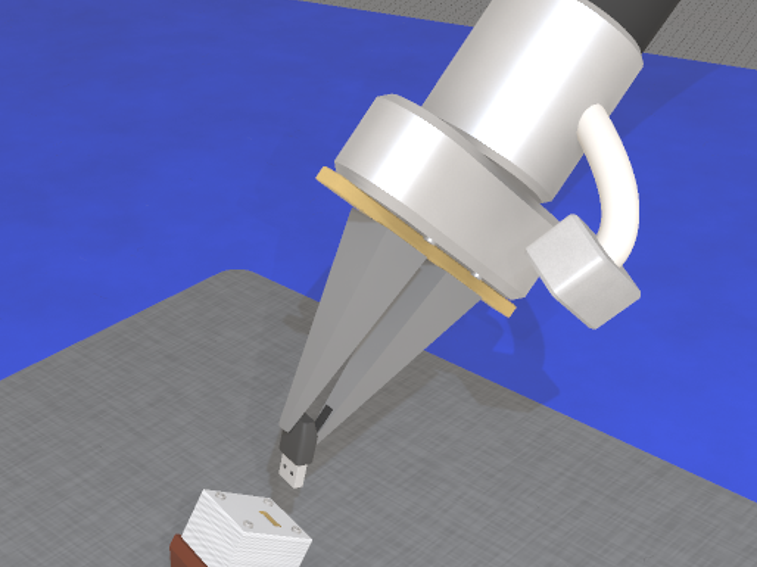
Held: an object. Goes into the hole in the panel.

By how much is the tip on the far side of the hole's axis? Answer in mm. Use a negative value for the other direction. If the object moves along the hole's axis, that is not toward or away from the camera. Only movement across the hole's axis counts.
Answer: -0.6
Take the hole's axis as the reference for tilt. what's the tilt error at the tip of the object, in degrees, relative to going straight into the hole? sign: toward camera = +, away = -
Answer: -15°
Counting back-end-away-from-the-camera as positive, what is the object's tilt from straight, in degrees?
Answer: -15 degrees
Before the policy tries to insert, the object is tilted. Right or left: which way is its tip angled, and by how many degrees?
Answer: Right, 12 degrees
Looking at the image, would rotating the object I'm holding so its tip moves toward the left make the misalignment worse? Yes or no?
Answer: No
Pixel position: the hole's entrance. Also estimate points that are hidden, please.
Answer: (269, 518)
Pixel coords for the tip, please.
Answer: (290, 480)
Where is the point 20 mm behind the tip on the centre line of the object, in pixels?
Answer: (298, 439)
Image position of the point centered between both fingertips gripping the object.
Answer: (296, 435)
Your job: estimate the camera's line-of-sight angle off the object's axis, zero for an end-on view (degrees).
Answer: 58
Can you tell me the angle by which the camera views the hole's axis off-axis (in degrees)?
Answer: 70
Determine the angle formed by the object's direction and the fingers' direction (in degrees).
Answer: 31
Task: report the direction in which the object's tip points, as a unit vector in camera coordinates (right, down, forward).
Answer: [-0.17, 0.88, 0.45]
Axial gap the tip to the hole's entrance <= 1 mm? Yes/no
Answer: No
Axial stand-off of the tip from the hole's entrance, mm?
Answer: 19.4 mm
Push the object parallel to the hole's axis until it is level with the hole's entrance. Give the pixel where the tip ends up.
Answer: (271, 520)
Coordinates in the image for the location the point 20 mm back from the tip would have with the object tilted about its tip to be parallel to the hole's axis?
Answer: (310, 438)
